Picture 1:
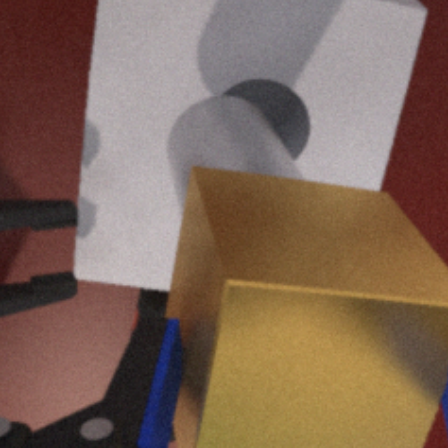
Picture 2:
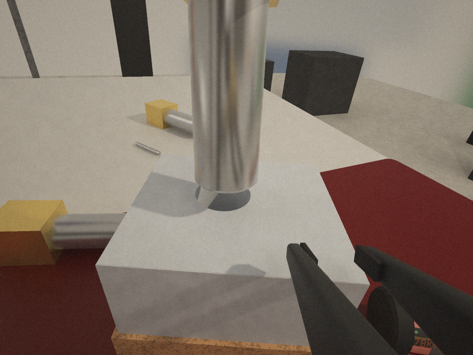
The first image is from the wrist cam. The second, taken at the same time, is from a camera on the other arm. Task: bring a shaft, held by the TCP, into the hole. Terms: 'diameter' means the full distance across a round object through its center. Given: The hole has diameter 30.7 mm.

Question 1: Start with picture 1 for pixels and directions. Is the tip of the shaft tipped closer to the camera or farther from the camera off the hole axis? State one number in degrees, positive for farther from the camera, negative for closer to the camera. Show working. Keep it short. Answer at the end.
Tip at (220, 145)
50 mm back along its center line: (249, 215)
If it were straight, that would be at (212, 220)
The difference has a component of 4.5 px closer to the camera
At about 3.95 px/mm, that's 4.5 / 3.95 = 1.1 mm
Its rear end leans asin(1.1 / 50) = 1° that way, so its tip points farther from the camera
Answer: +1

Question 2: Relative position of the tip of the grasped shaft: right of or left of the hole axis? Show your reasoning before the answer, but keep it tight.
Tip at (220, 145), hole at (259, 127)
Gap along the axis ≈ 15.4 mm
Pushed straight in, it lands at (221, 127)
Its miss has a component of 37.6 px left
Scale that way ≈ 3.34 px/mm
Offset = 37.6 / 3.34 = 11.3 mm
Answer: left

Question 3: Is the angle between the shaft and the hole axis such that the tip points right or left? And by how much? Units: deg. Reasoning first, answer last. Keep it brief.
Tip at (220, 145)
50 mm back along its center line: (249, 215)
If it were straight, that would be at (212, 220)
The difference has a component of 36.3 px right
At about 4.39 px/mm, that's 36.3 / 4.39 = 8.3 mm
Its rear end leans asin(8.3 / 50) = 10° that way, so its tip points left
Answer: left, 10°

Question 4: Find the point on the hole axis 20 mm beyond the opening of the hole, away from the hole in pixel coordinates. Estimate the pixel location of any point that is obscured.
(260, 150)

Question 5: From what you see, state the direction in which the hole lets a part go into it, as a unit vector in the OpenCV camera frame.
[-0.06, -0.59, 0.80]

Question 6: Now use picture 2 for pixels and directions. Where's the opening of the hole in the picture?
(223, 193)

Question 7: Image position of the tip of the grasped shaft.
(226, 181)

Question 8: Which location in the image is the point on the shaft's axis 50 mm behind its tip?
(227, 70)

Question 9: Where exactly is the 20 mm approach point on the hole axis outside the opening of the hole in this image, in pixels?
(224, 161)

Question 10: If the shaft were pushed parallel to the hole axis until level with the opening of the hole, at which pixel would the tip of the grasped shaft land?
(225, 206)
